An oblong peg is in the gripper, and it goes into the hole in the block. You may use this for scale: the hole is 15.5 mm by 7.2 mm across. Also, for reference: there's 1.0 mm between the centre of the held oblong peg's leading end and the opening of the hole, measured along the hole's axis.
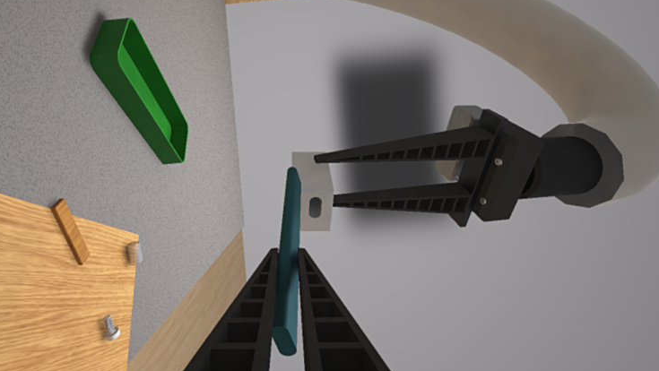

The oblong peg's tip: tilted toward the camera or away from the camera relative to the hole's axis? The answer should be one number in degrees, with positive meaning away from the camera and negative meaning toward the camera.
3
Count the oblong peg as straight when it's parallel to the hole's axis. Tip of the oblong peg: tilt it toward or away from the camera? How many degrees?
Toward, 3°
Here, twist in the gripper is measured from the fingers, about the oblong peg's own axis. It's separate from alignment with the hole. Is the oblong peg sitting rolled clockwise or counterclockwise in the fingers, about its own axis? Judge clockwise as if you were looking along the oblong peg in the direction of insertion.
Counterclockwise
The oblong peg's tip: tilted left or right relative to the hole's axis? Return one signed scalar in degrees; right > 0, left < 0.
2
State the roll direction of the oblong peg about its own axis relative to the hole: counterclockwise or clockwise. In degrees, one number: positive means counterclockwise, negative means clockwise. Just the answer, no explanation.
17
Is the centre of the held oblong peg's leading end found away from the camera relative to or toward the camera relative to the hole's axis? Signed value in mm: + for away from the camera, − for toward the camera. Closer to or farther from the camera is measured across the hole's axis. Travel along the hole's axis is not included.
-22.8
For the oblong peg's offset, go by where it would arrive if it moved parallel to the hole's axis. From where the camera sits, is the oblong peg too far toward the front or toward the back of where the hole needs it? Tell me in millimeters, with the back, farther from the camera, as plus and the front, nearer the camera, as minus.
-22.8 mm
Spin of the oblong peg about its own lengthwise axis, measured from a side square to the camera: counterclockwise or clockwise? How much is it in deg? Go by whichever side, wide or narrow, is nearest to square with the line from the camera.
Counterclockwise, 19°
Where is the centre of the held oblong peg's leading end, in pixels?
(294, 177)
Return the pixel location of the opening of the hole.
(315, 207)
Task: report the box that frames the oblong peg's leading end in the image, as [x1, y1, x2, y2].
[287, 166, 301, 187]
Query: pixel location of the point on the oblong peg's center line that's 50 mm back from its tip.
(290, 238)
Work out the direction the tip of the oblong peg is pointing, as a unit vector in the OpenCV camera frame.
[0.03, -0.43, 0.90]
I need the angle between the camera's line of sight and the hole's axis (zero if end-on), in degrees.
39°
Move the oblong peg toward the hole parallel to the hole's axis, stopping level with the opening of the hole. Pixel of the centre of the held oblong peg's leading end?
(294, 176)
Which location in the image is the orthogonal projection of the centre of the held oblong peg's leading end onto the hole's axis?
(315, 208)
